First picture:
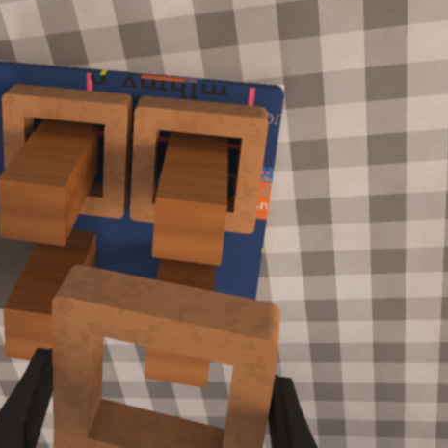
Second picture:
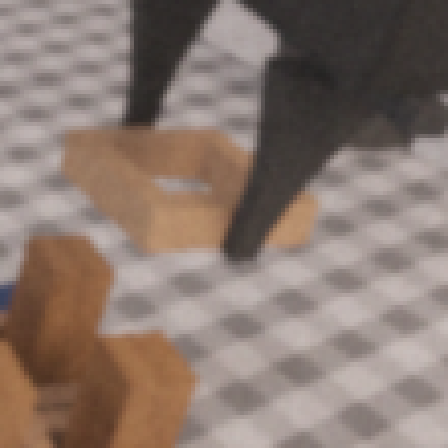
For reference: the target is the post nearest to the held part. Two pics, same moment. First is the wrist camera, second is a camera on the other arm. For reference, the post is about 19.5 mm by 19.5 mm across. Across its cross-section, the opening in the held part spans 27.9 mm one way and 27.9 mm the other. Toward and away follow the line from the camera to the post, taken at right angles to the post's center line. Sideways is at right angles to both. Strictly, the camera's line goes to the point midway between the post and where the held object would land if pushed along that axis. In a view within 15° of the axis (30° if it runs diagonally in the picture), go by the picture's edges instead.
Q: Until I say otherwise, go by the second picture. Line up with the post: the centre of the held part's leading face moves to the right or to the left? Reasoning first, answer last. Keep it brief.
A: Leading end at (177, 205), post at (147, 356)
Gap along the axis ≈ 44.4 mm
Pushed straight on, it lands at (128, 353)
Its miss has a component of 19.4 px to the left
Scale that way ≈ 4.08 px/mm
Offset = 19.4 / 4.08 = 4.8 mm
Answer: Right
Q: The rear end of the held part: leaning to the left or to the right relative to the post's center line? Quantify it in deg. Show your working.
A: Leading end at (177, 205)
10 mm back along its center line: (187, 166)
If it were straight, that would be at (190, 168)
The difference has a component of 3.1 px to the left
At about 4.48 px/mm, that's 3.1 / 4.48 = 0.7 mm
Its rear end leans asin(0.7 / 10) = 4° that way, so its leading end points to the right
Answer: 4° left
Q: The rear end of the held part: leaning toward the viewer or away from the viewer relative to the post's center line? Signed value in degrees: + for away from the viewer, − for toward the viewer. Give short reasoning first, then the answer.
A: If it were straight, the held part would be seen about 63° from end-on
It's seen about 67° from end-on
Its rear end leans 67 - 63 = 4° away from the viewer, so its leading end points toward the viewer
Answer: +4
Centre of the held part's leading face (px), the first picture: (165, 364)
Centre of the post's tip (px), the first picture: (188, 231)
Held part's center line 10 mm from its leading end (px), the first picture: (155, 402)
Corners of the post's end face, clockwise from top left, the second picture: (96, 334), (161, 329), (200, 379), (132, 385)
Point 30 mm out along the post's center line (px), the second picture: (181, 259)
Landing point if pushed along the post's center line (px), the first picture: (181, 245)
